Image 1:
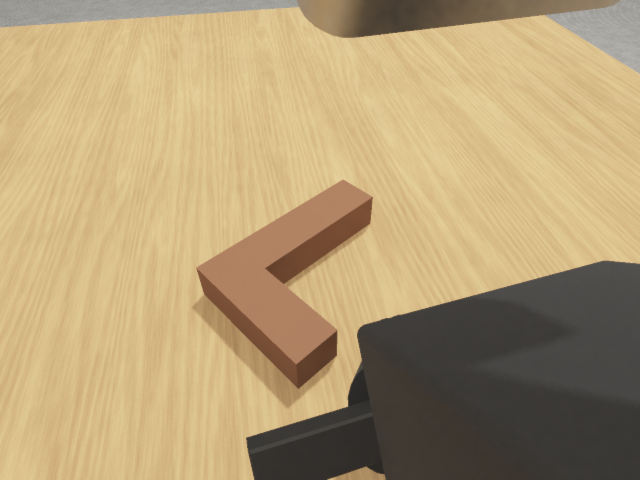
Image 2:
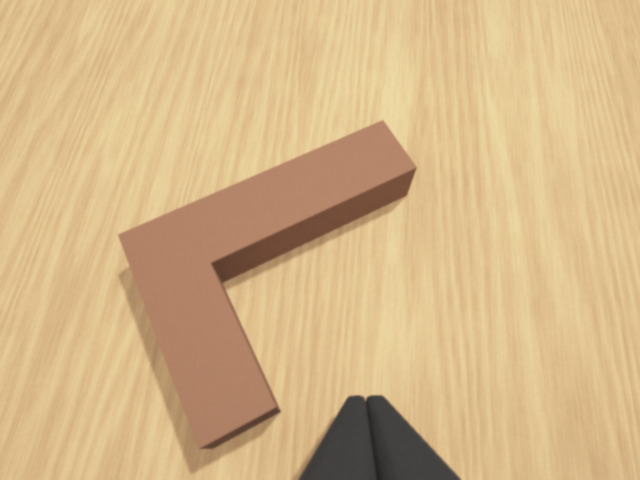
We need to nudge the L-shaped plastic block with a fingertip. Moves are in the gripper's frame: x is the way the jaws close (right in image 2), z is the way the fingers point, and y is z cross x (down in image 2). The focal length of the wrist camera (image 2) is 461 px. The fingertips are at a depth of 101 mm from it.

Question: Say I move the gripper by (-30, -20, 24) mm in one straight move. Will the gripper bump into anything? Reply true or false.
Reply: true

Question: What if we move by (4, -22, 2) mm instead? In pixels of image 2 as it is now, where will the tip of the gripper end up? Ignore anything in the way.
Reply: (386, 317)

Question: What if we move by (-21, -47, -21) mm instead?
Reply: (238, 262)
